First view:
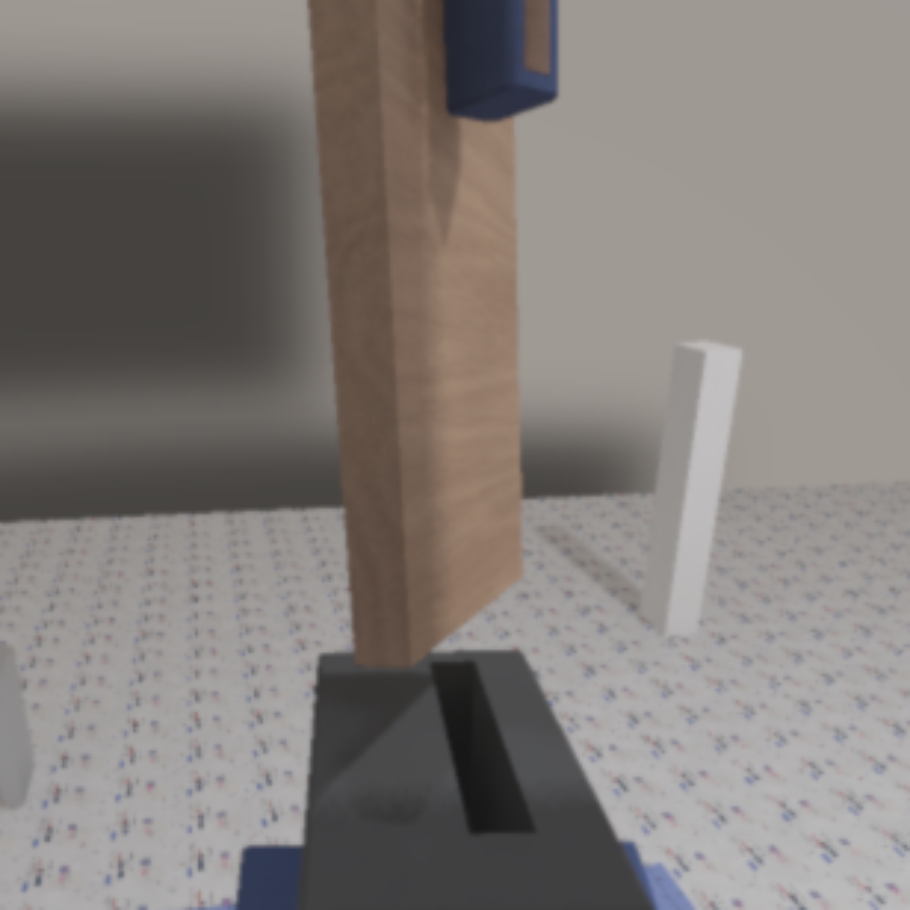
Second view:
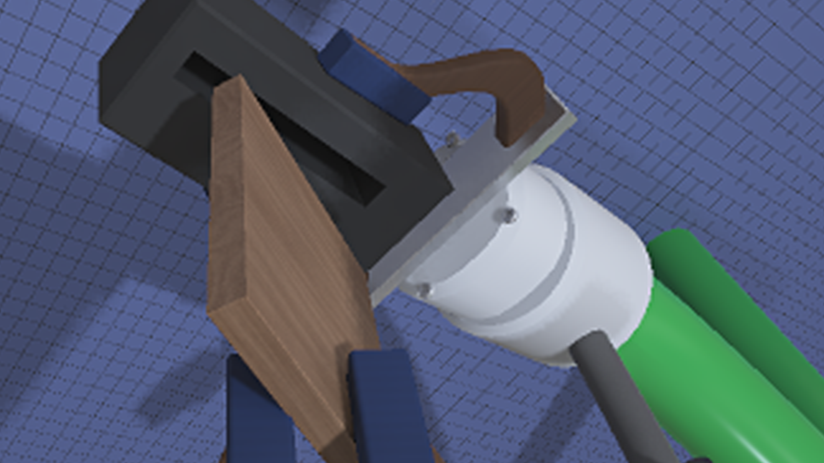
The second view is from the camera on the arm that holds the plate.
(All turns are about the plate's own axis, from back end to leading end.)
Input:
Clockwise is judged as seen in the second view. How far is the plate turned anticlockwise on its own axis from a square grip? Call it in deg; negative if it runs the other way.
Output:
29

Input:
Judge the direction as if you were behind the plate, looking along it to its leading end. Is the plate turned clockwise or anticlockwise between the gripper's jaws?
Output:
anticlockwise

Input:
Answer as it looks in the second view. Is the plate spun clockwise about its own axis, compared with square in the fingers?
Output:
no

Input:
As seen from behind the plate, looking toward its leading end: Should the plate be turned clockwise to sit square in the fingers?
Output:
yes
